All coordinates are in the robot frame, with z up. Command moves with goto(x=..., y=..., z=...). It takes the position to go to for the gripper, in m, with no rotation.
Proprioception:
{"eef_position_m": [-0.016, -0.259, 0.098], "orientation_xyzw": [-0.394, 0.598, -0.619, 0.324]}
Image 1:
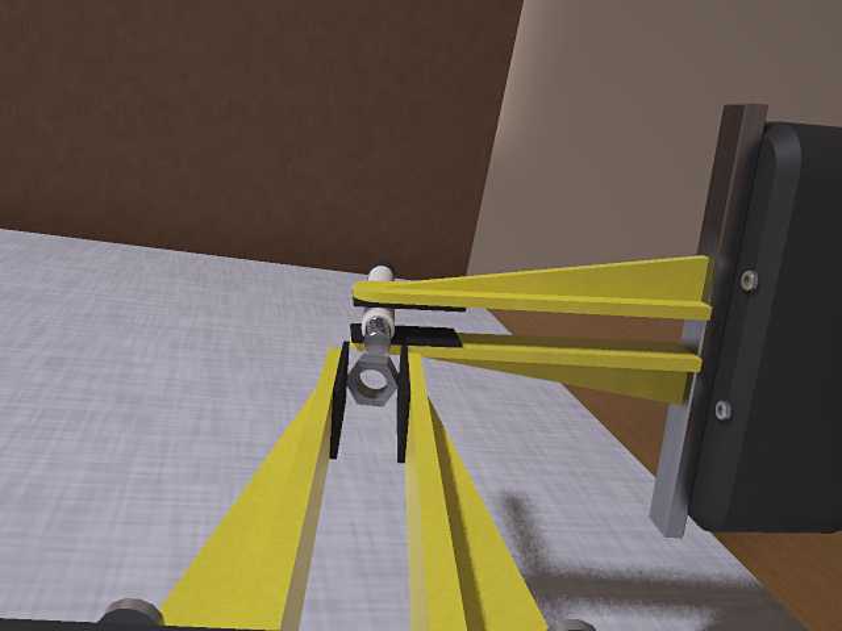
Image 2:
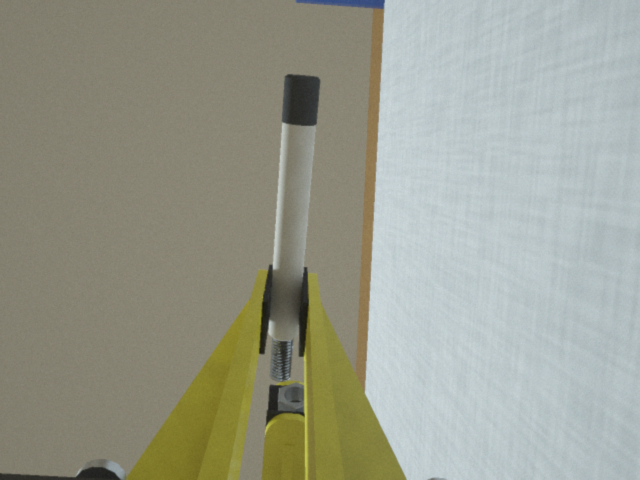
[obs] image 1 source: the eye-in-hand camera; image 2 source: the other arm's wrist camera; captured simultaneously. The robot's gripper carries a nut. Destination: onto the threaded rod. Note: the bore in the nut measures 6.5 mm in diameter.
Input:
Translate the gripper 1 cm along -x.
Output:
goto(x=-0.026, y=-0.259, z=0.098)

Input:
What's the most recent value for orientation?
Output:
[-0.394, 0.598, -0.619, 0.324]
